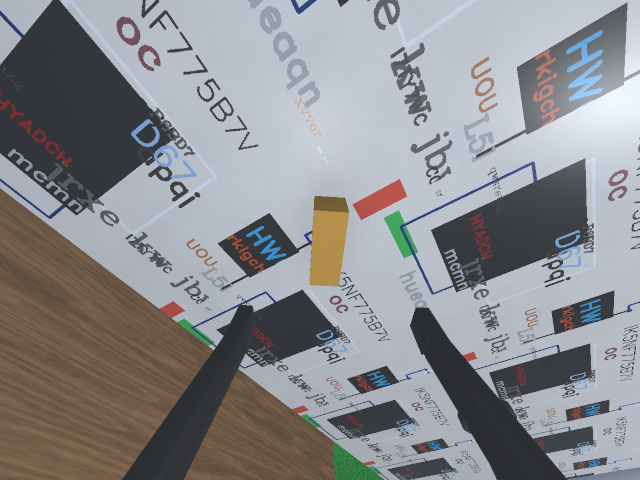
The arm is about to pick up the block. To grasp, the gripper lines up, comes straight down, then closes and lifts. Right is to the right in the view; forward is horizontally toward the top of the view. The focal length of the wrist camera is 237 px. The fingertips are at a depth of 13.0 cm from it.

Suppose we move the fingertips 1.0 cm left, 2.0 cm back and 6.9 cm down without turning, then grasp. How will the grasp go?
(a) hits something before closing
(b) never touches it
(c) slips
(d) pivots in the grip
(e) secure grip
b

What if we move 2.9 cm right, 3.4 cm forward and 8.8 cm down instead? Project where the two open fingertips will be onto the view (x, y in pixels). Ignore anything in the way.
(310, 199) and (419, 200)

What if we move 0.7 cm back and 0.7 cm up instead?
(253, 334) and (414, 335)
